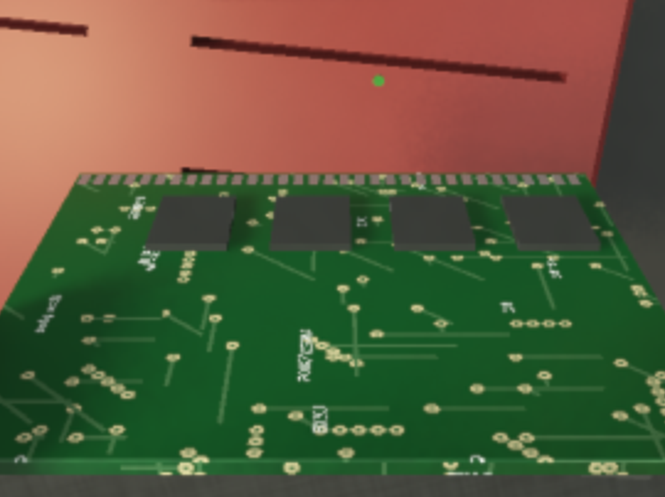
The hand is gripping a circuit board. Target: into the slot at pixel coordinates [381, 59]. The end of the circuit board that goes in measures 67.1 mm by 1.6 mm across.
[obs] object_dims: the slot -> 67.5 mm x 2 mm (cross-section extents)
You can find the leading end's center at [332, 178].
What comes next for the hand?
Swing the circuit board's back end 3 deg to the right, pivoting on its leading end. Turn it 6 deg clockwise, as seen from its back end. Move the circuit board 11 mm to the right. Then guide it straight in.
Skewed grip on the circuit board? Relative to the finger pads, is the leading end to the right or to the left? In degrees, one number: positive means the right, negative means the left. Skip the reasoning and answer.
0
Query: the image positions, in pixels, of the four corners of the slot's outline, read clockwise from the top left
[196, 36], [562, 72], [560, 82], [195, 47]
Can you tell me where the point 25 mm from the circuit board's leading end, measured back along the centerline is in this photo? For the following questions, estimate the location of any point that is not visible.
[332, 261]
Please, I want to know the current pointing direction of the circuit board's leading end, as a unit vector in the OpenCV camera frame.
[0.00, -0.36, 0.93]
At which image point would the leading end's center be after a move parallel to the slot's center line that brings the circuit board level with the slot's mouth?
[319, 71]
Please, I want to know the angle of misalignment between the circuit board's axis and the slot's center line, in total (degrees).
3
